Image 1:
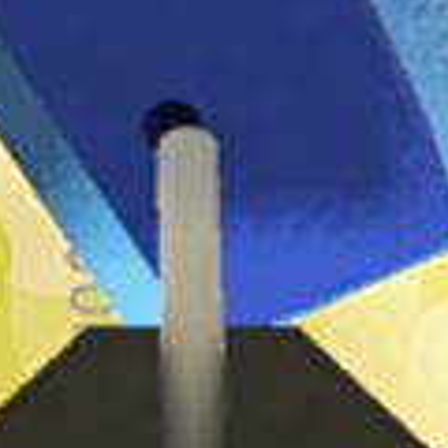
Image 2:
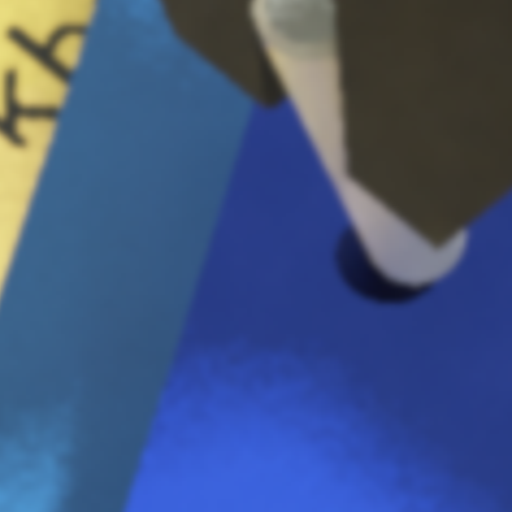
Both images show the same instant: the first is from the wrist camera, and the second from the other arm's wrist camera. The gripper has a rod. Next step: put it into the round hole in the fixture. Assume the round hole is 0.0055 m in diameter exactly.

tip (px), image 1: (187, 143)
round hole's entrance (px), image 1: (172, 127)
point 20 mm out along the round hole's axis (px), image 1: (169, 240)
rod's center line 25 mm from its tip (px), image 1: (192, 384)
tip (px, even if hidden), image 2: (417, 238)
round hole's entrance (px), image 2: (388, 258)
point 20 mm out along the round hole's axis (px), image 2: (435, 32)
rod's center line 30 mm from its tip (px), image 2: (333, 52)
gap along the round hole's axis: 3.3 mm
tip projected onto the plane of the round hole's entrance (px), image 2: (410, 273)
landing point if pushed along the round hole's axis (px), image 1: (188, 126)
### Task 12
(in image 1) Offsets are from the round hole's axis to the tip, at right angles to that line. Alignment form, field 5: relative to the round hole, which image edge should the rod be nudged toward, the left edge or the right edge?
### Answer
Left edge
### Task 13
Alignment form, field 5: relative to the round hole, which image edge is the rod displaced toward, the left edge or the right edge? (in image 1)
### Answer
Right edge
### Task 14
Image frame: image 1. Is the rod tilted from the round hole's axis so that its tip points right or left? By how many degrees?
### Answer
left, 1°
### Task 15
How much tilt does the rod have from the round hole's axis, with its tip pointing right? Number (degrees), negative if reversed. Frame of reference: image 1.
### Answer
-1
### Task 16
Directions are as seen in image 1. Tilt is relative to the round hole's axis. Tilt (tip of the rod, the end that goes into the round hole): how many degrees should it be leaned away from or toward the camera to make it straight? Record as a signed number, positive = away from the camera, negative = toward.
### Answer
22°
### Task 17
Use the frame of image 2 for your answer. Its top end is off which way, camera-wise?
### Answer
Toward the camera.
